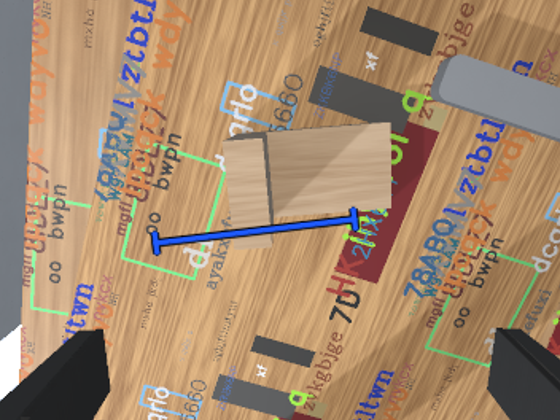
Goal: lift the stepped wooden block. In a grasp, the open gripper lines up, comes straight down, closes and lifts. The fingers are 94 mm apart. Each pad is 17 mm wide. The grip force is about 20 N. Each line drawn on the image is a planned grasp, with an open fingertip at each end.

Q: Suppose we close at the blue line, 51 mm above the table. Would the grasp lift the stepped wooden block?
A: Yes.
